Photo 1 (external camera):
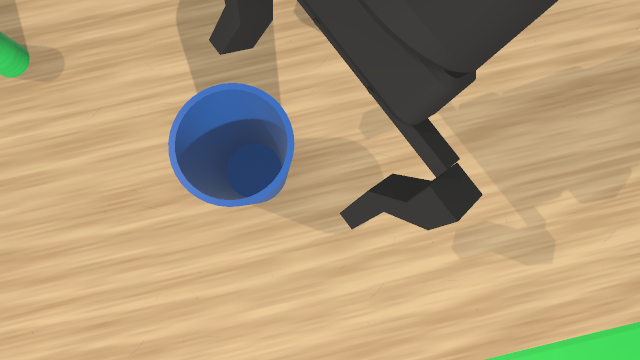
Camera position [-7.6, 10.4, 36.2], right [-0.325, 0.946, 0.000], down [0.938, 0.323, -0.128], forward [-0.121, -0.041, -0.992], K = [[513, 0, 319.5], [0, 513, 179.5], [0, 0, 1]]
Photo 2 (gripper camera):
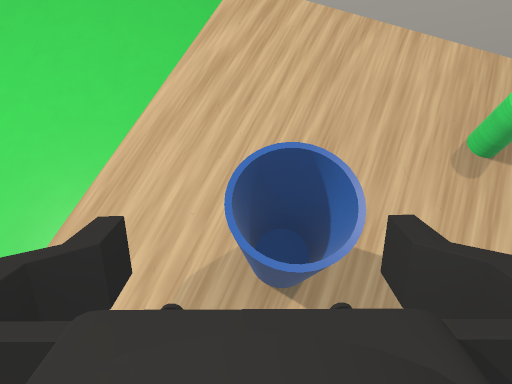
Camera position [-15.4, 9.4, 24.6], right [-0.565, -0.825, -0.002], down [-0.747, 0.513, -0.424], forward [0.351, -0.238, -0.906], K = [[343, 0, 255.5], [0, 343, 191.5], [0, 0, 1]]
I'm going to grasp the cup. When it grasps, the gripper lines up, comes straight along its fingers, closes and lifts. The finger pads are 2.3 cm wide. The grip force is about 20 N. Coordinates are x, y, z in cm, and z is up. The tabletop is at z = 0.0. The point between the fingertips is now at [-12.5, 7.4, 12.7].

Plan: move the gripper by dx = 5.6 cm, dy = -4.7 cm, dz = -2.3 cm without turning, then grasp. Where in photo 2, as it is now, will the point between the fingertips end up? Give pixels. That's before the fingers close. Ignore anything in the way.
[269, 118]

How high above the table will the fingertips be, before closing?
10.4 cm

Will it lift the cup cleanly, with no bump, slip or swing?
No.
